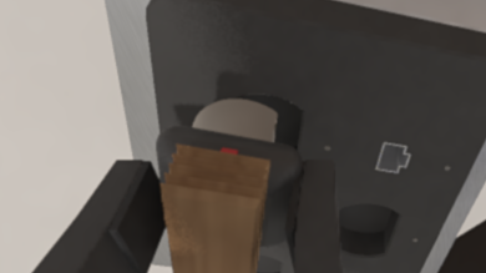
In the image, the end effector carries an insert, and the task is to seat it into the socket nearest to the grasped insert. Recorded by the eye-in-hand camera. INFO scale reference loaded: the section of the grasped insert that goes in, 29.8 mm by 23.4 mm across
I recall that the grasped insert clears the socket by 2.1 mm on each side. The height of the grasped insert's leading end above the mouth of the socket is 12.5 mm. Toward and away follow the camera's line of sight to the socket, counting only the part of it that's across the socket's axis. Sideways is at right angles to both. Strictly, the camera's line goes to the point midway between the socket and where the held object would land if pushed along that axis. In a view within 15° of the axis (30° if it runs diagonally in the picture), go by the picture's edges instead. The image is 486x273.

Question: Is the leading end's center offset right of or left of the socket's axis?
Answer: left
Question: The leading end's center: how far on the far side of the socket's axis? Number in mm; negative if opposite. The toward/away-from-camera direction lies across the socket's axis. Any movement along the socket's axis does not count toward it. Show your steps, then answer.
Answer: Leading end at x=246, y=135, socket at x=266, y=137
Gap along the axis ≈ 12.5 mm
Pushed straight in, it lands at x=253, y=109
Its miss has a component of 23.2 px toward the camera
Scale that way ≈ 2.3 px/mm
Offset = 23.2 / 2.3 = 10.1 mm
Final answer: -10.1
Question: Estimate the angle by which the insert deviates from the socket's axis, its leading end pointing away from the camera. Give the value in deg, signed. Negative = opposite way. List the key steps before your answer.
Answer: If it were straight, the insert would be seen about 43° from end-on
It's seen about 47° from end-on
Its tail end leans 47 - 43 = 4° away from the camera, so its leading end points toward the camera
Final answer: -4
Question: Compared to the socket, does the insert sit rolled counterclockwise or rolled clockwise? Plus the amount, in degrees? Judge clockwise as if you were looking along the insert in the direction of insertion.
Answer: clockwise, 2 degrees
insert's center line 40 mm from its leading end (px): x=213, y=248
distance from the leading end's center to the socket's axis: 11.9 mm
